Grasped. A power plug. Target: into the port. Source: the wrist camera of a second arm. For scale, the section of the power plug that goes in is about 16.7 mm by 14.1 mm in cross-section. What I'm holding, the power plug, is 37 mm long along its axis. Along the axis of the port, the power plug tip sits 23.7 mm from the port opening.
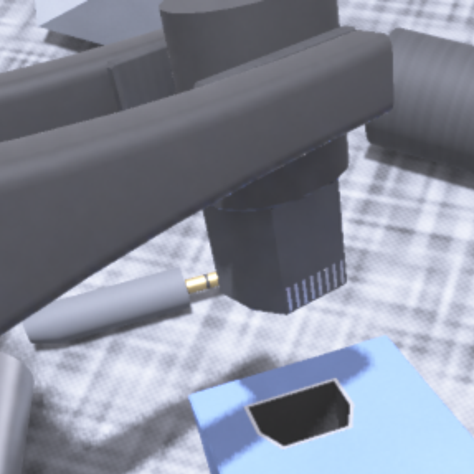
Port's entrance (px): [303, 414]
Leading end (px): [289, 286]
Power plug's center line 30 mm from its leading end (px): [255, 53]
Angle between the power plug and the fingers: 90°
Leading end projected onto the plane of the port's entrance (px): [307, 413]
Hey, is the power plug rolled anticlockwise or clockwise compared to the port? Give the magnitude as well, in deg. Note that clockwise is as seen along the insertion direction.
Anticlockwise, 20°
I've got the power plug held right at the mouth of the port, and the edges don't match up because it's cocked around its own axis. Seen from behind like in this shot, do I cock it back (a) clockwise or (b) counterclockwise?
a
